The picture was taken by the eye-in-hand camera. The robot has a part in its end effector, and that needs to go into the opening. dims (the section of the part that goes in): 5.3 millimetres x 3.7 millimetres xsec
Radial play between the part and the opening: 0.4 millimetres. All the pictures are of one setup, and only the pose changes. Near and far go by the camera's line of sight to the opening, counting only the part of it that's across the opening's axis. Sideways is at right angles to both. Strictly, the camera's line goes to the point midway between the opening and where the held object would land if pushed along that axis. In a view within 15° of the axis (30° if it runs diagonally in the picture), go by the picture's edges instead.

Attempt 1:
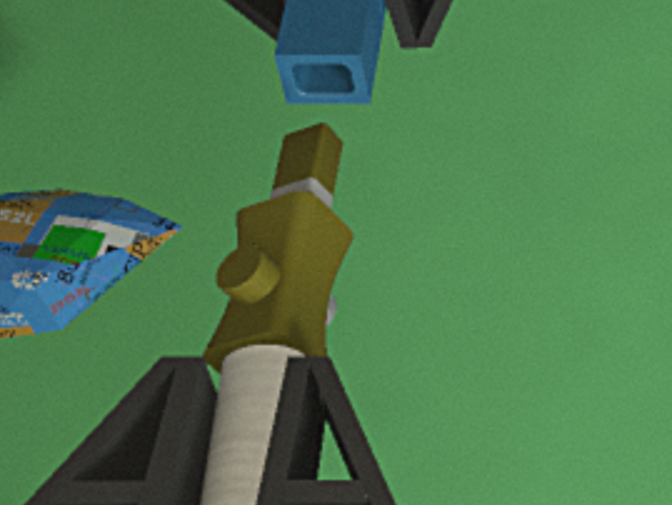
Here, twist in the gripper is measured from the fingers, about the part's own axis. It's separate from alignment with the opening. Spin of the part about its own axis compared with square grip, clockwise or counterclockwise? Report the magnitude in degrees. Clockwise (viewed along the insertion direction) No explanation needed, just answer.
25° counterclockwise
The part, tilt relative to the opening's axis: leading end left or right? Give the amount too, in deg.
0°
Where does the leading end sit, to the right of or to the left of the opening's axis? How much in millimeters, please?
0.3 mm right
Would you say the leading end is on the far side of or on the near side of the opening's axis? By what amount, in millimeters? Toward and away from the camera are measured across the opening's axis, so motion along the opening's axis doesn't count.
2.3 mm to the near side
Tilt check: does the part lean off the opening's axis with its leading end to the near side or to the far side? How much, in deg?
1° to the near side
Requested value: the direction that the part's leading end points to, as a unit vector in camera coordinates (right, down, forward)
[0.00, -0.77, 0.64]

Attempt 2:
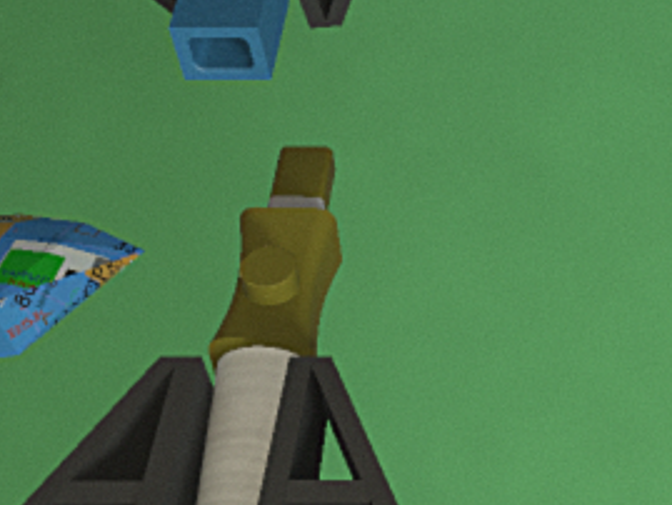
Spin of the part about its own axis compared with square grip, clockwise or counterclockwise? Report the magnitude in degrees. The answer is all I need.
2° clockwise
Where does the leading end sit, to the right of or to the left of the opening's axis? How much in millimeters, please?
10.7 mm right
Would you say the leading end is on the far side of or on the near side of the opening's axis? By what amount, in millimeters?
2.8 mm to the far side
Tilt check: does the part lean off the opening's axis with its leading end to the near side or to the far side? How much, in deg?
3° to the far side
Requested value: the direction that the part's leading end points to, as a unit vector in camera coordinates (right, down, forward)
[-0.03, -0.71, 0.70]

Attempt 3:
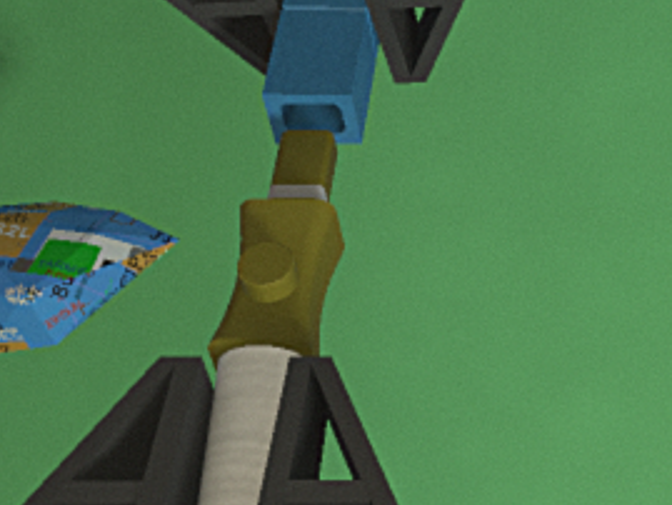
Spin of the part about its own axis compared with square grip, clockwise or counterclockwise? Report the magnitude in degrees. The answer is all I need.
0°
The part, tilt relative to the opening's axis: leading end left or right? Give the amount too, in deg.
0°
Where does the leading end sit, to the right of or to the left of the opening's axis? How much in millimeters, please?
0.2 mm right
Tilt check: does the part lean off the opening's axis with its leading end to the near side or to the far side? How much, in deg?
0°
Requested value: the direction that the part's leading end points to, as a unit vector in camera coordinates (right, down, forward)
[-0.01, -0.76, 0.65]

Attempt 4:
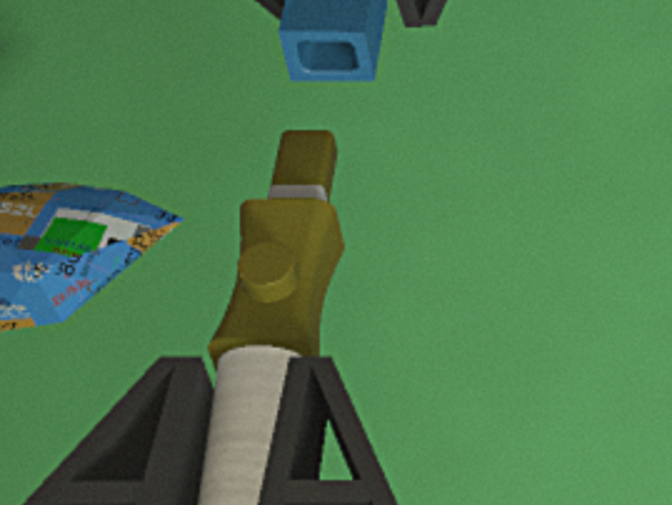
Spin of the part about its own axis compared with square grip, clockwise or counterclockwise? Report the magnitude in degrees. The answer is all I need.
0°
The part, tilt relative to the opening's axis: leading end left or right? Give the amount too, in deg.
0°
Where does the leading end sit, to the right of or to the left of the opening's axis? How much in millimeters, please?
0.0 mm
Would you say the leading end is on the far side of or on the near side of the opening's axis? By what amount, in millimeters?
0.0 mm
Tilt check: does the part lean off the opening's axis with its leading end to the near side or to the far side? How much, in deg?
0°
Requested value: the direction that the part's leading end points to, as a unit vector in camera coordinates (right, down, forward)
[-0.01, -0.76, 0.65]
